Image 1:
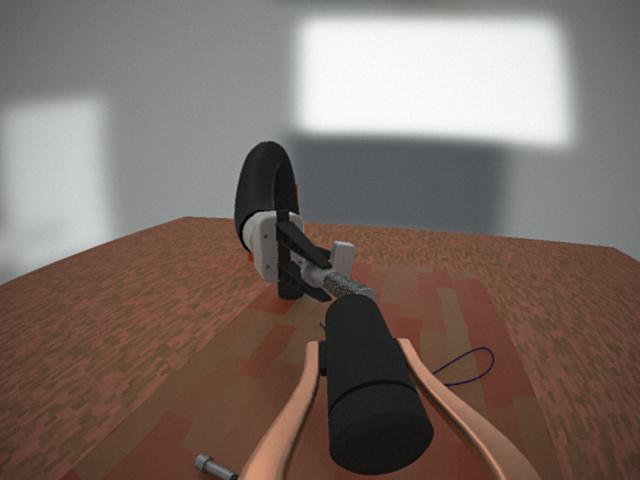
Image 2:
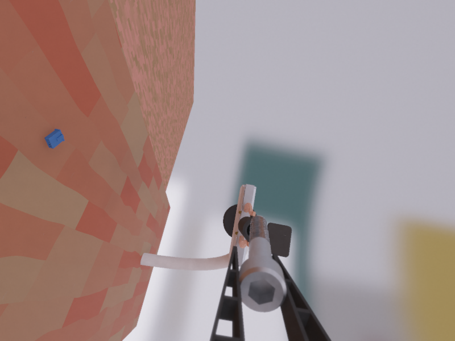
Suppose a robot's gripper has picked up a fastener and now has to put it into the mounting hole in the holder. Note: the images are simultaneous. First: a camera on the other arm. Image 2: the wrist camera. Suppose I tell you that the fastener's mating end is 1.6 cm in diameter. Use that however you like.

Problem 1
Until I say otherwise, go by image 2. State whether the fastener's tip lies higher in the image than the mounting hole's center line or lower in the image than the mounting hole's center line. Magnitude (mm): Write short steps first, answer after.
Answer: Tip at [258, 222], mounting hole at [254, 230]
Gap along the axis ≈ 23.9 mm
Pushed straight in, it lands at [254, 221]
Its miss has a component of 9.4 px toward the top of the picture
Scale that way ≈ 0.95 px/mm
Offset = 9.4 / 0.95 = 9.9 mm
So: Higher, 9.9 mm
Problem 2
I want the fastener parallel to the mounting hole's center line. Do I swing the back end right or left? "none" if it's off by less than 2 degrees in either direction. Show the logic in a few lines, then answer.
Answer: Tip at [258, 222]
50 mm back along its center line: [259, 246]
If it were straight, that would be at [270, 226]
The difference has a component of 10.4 px left
At about 1.35 px/mm, that's 10.4 / 1.35 = 7.7 mm
Its back end leans asin(7.7 / 50) = 9° that way, so its tip points right
So: Right
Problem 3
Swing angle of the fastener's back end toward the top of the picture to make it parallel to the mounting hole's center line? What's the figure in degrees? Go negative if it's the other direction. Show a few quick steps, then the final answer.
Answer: Tip at [258, 222]
50 mm back along its center line: [259, 246]
If it were straight, that would be at [270, 226]
The difference has a component of 20.1 px toward the bottom of the picture
At about 1.41 px/mm, that's 20.1 / 1.41 = 14.3 mm
Its back end leans asin(14.3 / 50) = 17° that way, so its tip points toward the top of the picture
So: 17
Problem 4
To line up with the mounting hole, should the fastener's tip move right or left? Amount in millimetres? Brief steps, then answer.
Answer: Tip at [258, 222], mounting hole at [254, 230]
Gap along the axis ≈ 23.9 mm
Pushed straight in, it lands at [254, 221]
Its miss has a component of 0.5 px right
Scale that way ≈ 0.92 px/mm
Offset = 0.5 / 0.92 = 0.5 mm
So: Left, 0.5 mm
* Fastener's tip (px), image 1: [366, 301]
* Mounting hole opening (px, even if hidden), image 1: [353, 319]
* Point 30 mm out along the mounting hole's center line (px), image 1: [347, 295]
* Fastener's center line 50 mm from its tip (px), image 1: [333, 282]
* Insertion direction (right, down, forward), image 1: [0.00, 0.18, -0.98]
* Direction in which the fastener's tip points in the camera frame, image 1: [0.31, 0.07, -0.95]
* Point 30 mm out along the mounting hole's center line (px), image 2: [259, 234]
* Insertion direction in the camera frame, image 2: [-0.02, 0.19, 0.98]
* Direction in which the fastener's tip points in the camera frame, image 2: [0.14, -0.10, 0.99]
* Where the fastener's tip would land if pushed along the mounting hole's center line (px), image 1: [373, 321]
